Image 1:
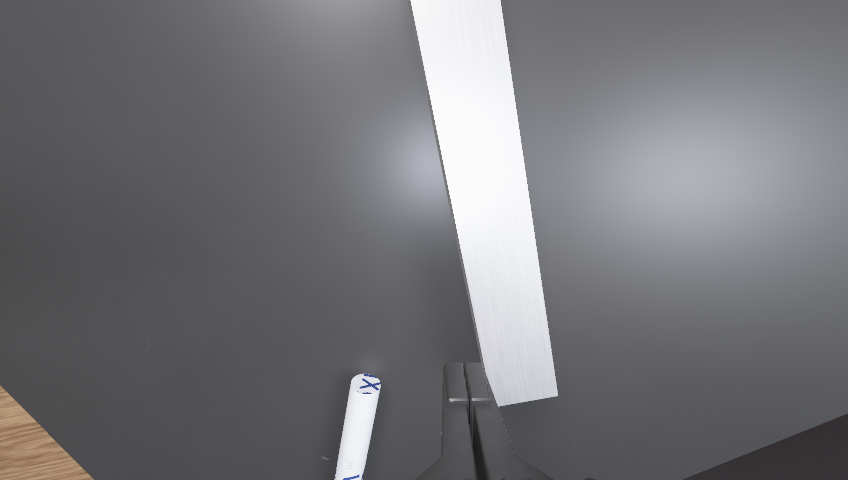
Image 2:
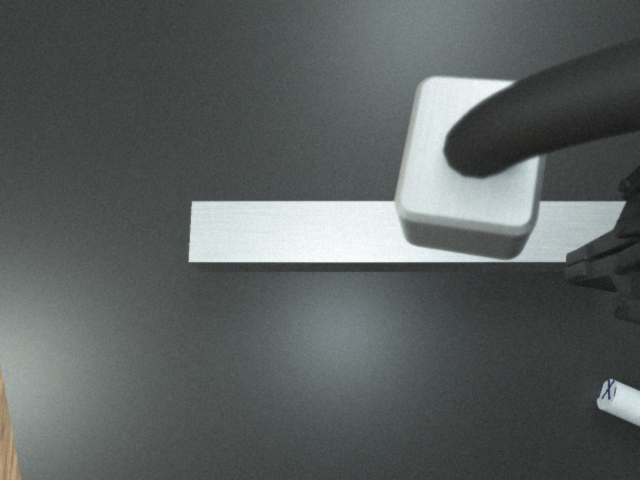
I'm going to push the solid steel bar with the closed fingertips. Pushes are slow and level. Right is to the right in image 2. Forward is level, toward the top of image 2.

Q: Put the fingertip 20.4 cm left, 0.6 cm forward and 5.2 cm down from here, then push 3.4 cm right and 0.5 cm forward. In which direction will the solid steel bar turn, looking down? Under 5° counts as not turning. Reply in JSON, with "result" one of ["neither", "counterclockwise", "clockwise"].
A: {"result": "neither"}
